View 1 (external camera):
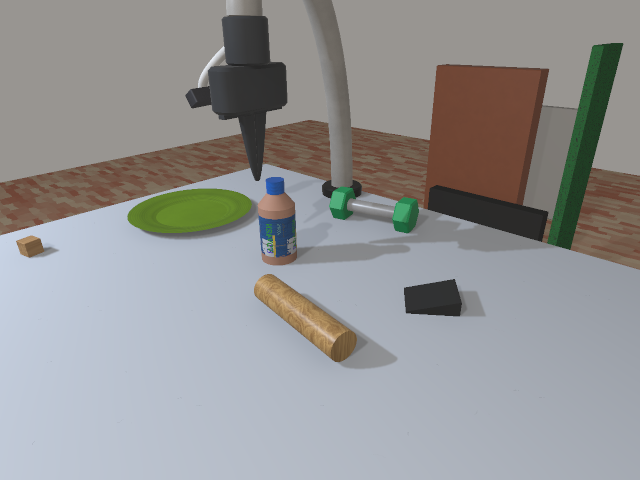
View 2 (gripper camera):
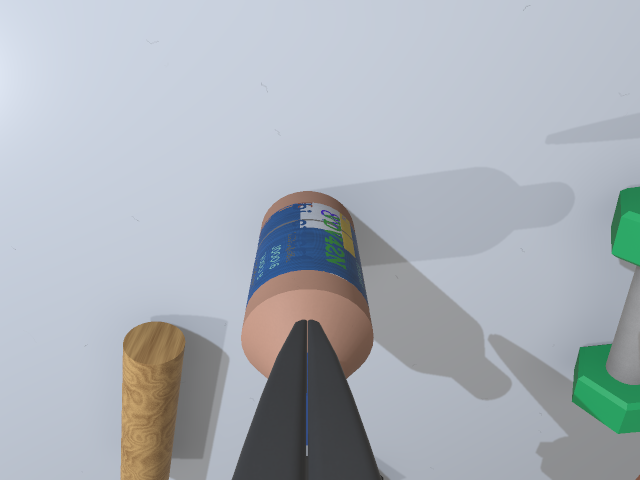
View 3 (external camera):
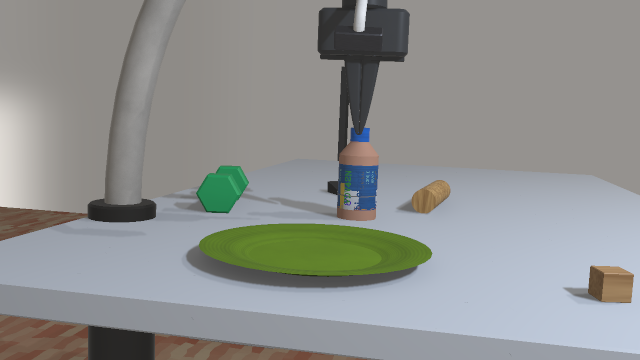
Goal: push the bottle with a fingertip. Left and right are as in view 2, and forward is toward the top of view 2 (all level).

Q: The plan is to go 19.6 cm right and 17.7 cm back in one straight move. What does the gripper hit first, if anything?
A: Nothing
